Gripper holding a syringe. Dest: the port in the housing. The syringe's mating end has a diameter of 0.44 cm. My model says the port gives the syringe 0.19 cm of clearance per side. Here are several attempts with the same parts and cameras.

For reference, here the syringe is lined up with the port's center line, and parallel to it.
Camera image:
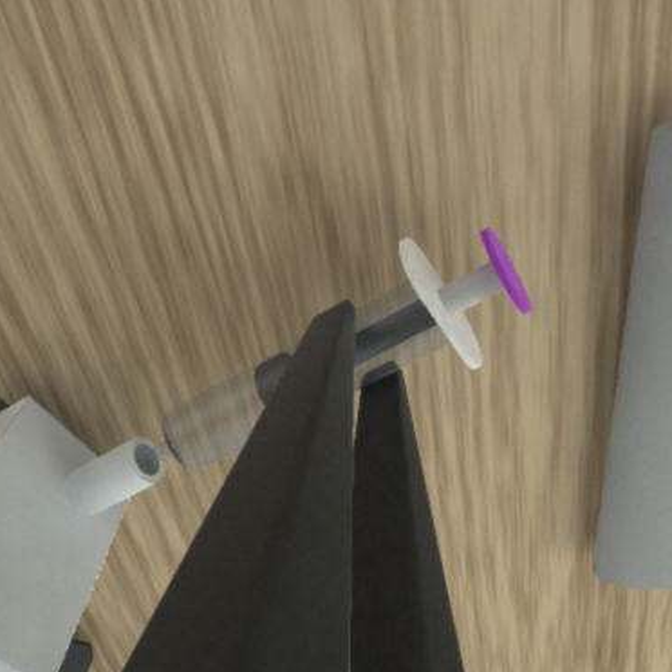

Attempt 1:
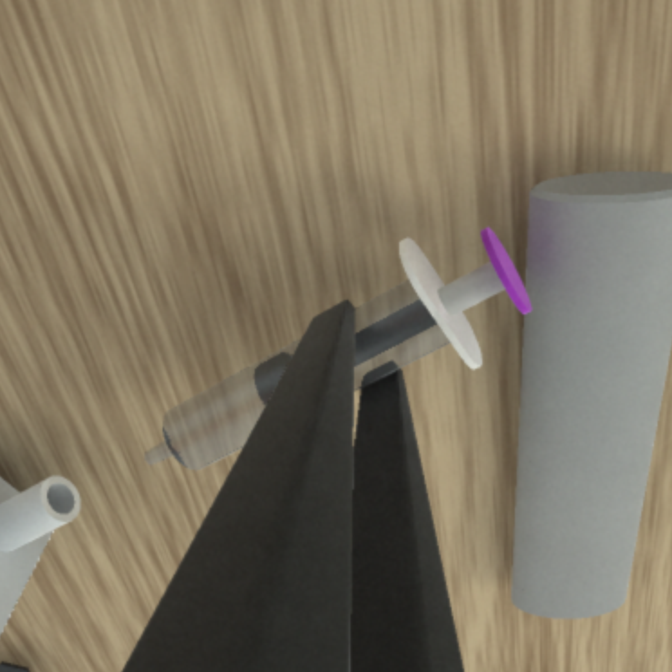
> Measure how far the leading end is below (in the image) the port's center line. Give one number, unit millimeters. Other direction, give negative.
1
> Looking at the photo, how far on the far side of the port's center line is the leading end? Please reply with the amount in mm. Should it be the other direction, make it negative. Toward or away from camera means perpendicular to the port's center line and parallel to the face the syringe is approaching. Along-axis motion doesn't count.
2
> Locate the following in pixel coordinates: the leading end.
(149, 458)

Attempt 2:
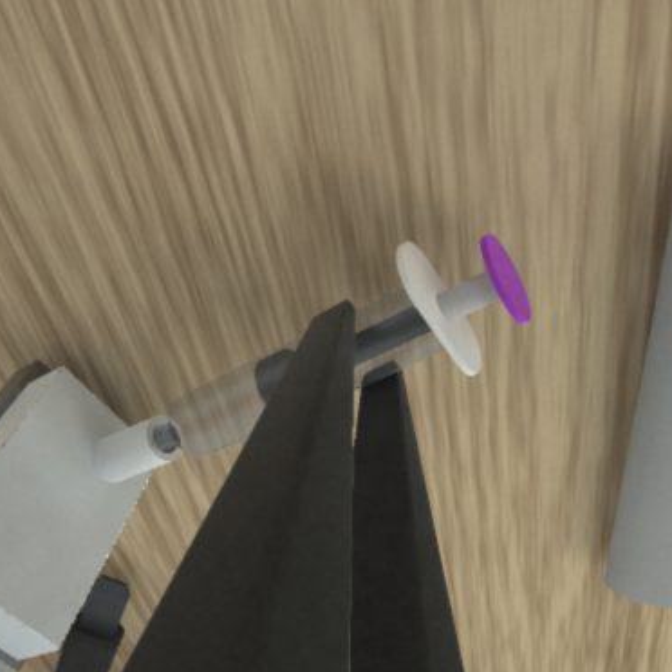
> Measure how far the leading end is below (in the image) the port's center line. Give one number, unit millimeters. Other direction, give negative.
1
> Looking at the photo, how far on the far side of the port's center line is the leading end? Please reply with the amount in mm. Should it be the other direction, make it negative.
-4
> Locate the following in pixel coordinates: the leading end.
(156, 443)

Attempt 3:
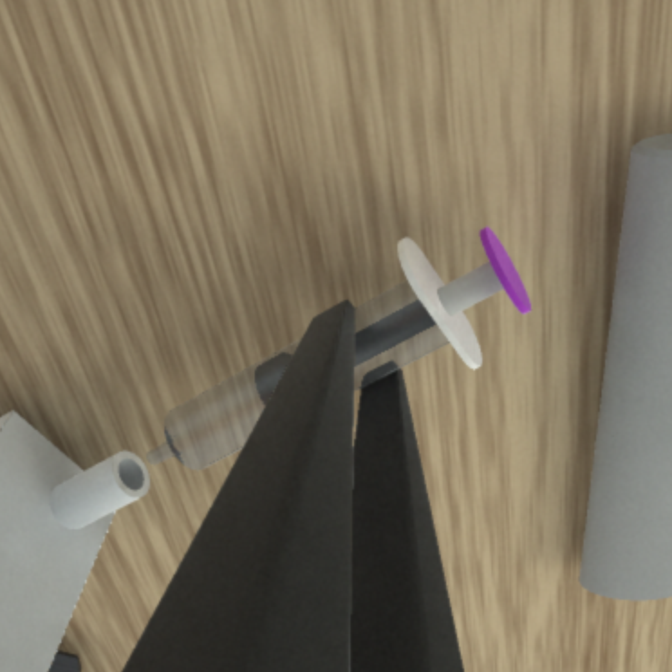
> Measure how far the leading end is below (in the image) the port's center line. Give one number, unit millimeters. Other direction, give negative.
-1
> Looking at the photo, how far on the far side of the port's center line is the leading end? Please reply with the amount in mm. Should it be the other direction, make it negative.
2
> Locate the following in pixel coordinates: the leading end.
(151, 458)

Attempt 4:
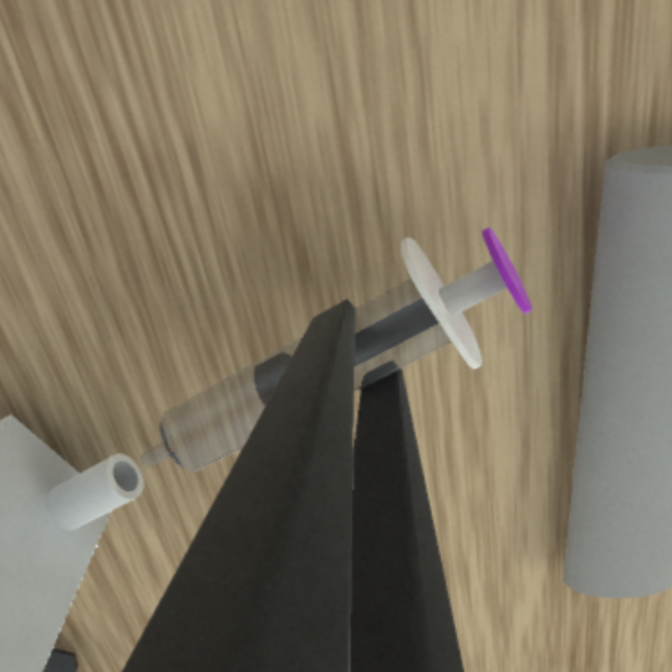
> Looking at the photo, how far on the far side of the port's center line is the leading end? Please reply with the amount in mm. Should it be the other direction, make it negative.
-5
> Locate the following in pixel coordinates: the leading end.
(145, 459)

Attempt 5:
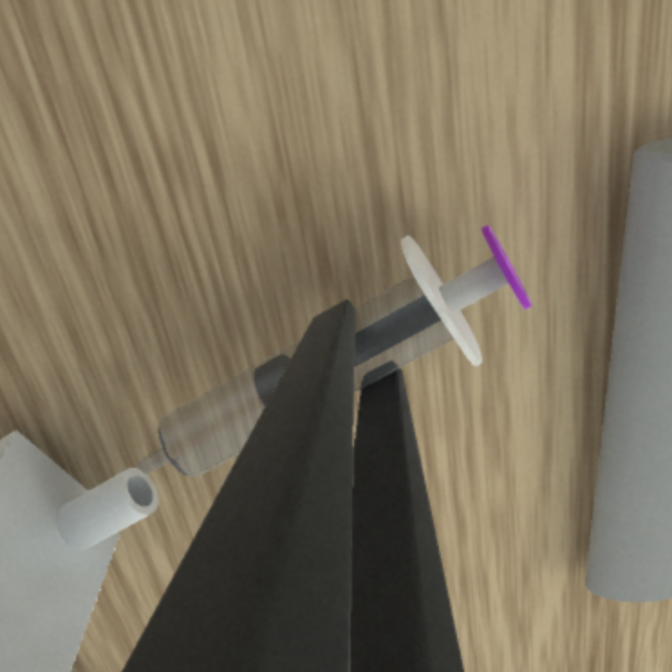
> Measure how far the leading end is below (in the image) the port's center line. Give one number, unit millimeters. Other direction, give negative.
-5
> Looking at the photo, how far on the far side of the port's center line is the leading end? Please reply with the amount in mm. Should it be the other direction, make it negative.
-1
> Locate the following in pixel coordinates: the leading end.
(143, 466)

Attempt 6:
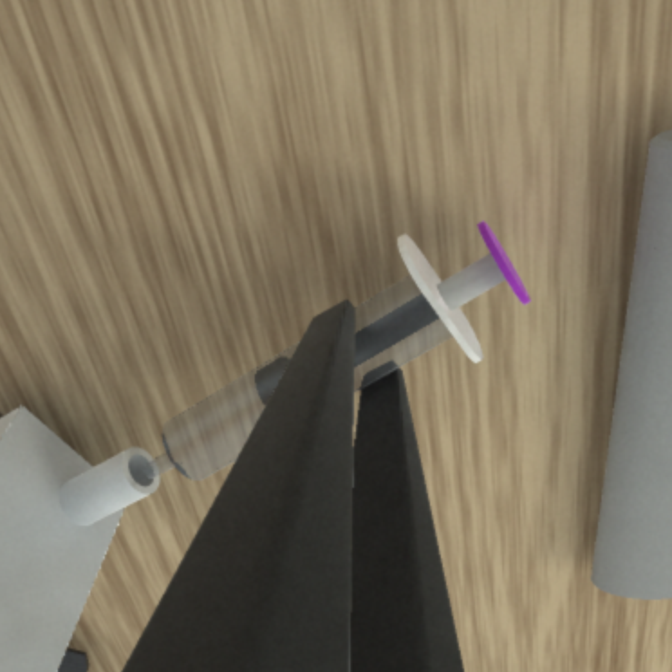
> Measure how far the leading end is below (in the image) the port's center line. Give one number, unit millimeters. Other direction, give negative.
1
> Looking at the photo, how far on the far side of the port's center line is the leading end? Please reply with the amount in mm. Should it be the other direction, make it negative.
-1
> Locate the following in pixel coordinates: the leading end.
(148, 471)

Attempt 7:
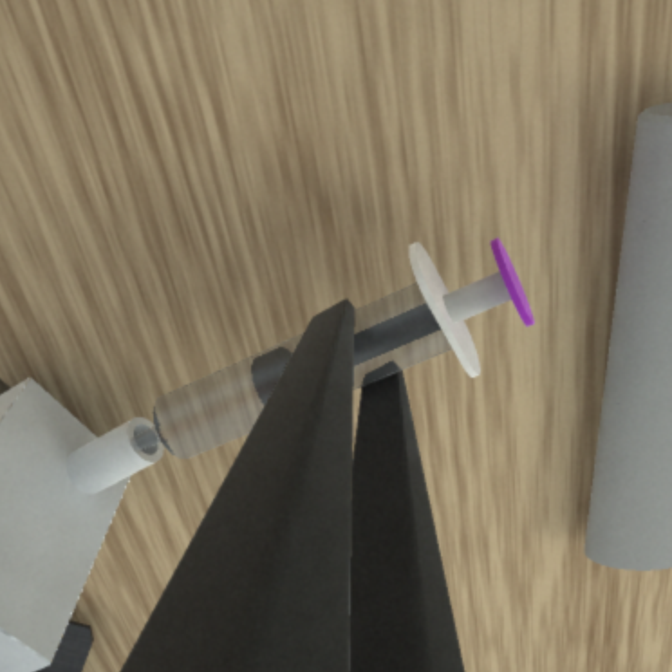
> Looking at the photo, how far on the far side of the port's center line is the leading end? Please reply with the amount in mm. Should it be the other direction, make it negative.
-6
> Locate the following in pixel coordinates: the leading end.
(135, 443)
